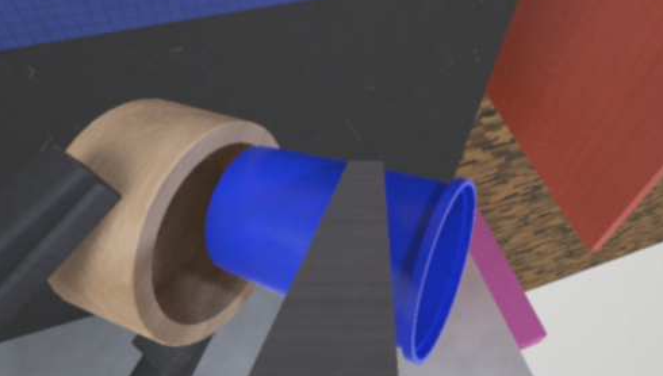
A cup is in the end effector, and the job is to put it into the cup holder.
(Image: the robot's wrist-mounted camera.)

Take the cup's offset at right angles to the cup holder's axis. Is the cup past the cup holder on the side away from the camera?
Yes

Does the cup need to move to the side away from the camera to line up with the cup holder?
No

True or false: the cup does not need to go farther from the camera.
True

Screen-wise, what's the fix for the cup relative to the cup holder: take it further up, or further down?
Take it further down on the screen.
